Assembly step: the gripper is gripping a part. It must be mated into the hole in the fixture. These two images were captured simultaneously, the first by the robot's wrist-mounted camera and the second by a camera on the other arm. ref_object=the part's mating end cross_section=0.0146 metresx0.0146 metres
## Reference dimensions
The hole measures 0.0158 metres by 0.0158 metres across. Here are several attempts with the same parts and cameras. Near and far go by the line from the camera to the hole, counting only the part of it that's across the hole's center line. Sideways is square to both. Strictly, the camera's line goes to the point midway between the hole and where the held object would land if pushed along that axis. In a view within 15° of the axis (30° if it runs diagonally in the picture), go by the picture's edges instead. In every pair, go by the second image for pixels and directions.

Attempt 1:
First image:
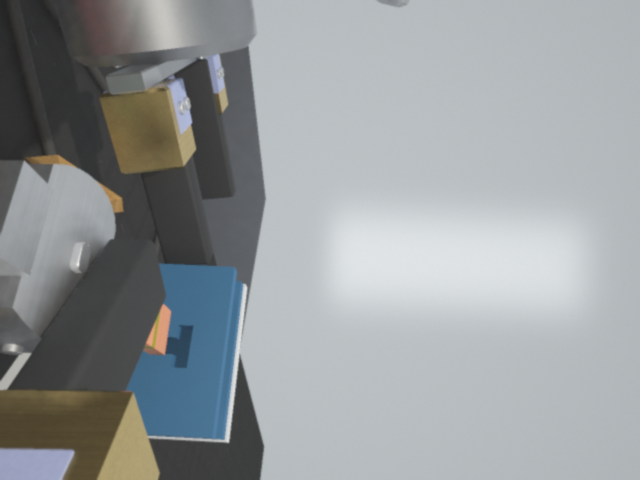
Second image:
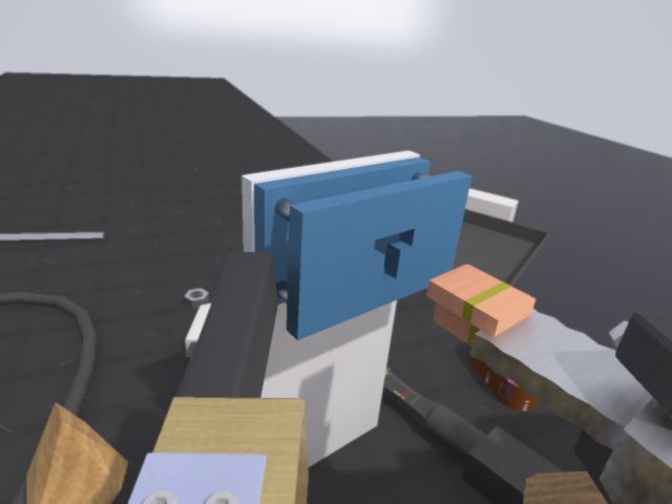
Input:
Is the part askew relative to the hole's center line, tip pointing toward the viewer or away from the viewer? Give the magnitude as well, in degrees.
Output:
0 deg

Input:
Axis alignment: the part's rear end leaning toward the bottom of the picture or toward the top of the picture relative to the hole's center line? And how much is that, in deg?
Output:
0 deg

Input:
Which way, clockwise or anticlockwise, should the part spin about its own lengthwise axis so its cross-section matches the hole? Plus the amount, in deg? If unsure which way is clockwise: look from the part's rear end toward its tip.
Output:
2 deg clockwise

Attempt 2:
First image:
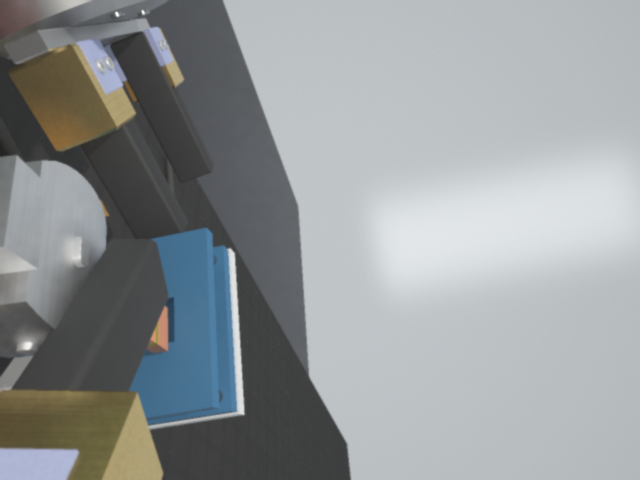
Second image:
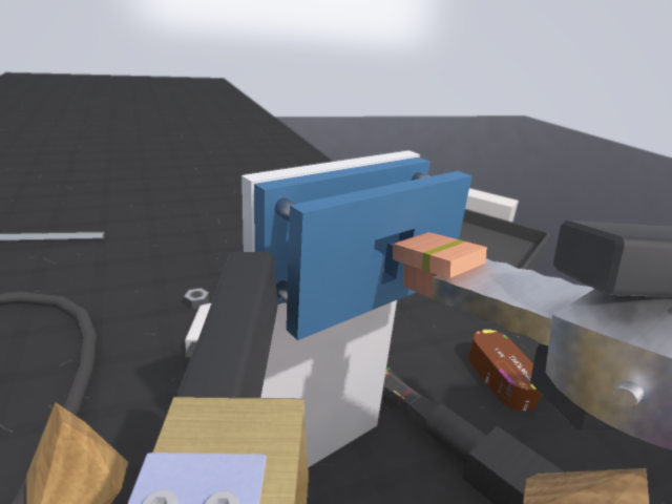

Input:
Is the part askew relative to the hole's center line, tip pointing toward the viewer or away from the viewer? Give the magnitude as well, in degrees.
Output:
5 deg away

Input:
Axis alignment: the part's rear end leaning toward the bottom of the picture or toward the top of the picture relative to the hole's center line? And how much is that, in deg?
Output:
9 deg up

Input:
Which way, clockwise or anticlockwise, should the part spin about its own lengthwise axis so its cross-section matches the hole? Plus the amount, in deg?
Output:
0 deg

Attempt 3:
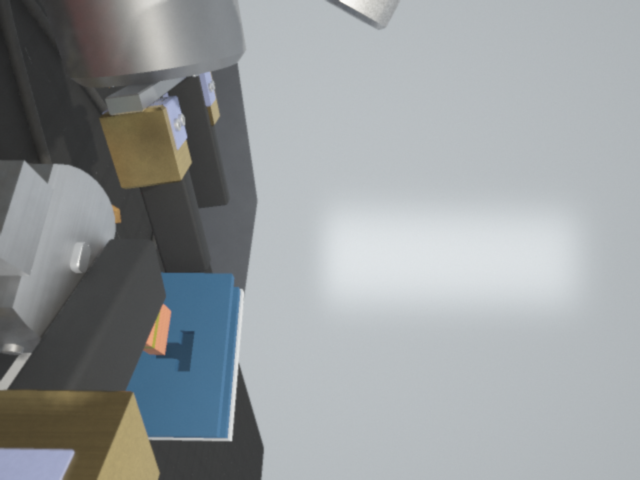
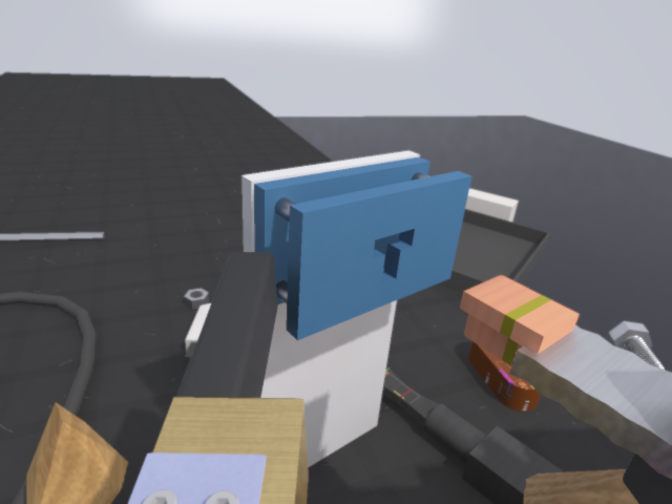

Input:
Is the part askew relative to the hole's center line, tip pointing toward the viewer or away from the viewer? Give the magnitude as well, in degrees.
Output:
0 deg

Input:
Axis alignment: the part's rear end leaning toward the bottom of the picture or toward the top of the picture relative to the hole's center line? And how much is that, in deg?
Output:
0 deg

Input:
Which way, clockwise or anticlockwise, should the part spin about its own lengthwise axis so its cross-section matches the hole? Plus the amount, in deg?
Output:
0 deg

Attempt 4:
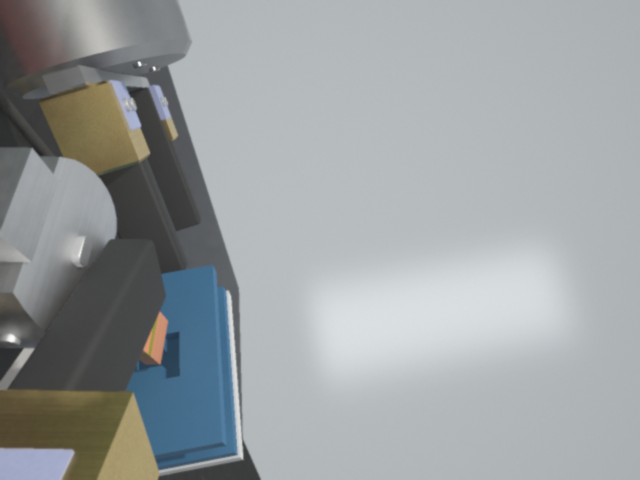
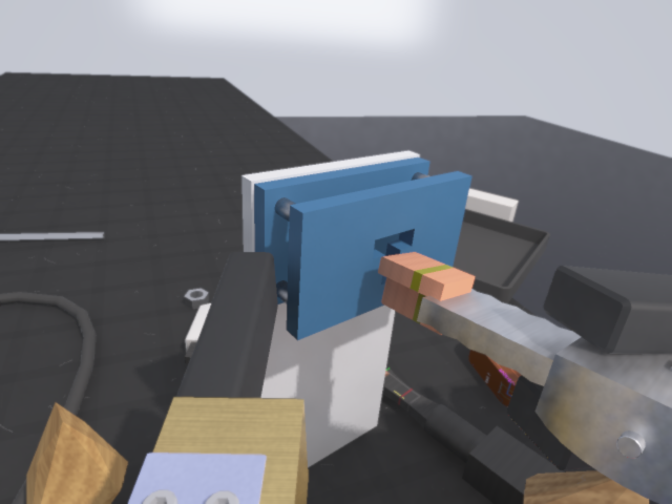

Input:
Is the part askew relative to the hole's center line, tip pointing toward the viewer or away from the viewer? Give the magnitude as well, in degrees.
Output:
3 deg toward

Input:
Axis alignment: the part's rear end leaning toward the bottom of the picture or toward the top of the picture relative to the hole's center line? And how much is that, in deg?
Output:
6 deg up

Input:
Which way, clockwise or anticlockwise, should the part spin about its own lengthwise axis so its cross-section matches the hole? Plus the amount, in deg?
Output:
11 deg anticlockwise

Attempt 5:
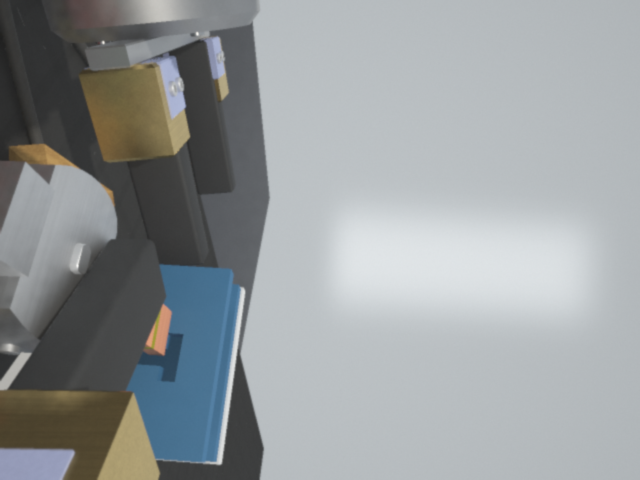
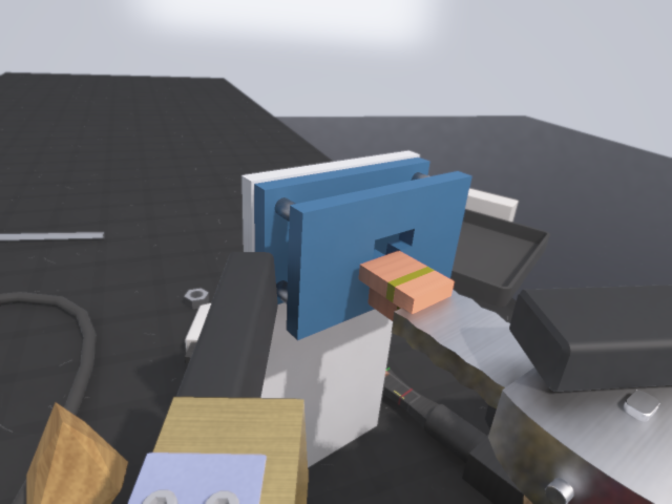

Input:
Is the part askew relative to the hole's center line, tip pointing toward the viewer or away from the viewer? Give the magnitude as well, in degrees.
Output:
0 deg

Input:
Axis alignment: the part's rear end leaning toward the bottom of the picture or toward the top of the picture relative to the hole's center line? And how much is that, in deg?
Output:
0 deg

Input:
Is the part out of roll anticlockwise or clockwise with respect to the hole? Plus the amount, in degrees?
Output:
1 deg anticlockwise

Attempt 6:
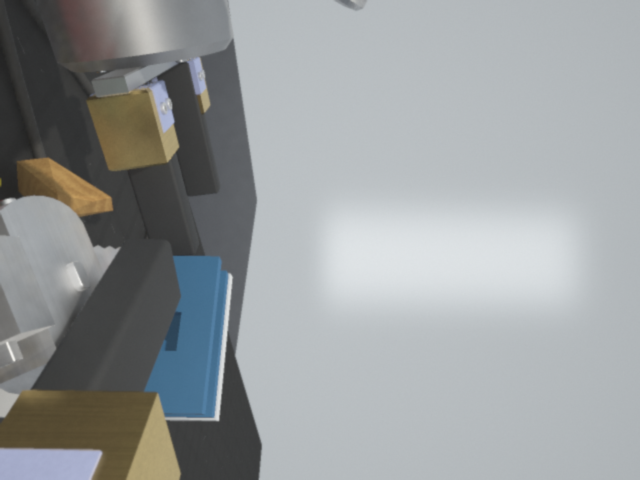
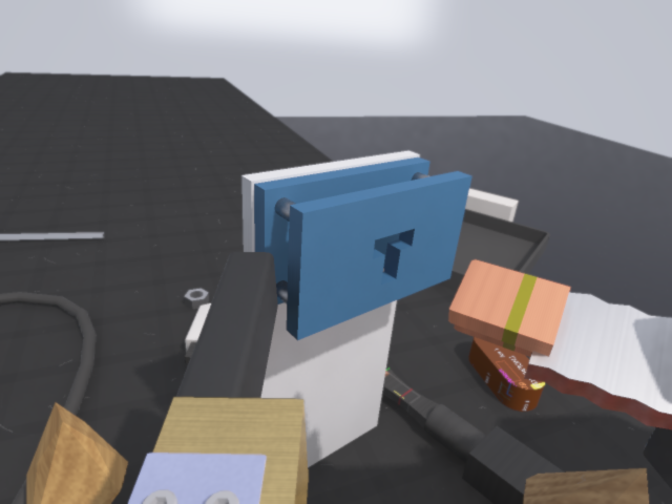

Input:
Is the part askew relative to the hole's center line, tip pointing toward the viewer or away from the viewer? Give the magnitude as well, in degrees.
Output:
18 deg toward

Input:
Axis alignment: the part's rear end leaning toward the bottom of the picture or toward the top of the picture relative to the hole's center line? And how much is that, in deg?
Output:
13 deg up

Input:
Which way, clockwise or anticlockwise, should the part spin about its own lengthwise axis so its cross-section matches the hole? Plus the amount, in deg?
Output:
24 deg clockwise
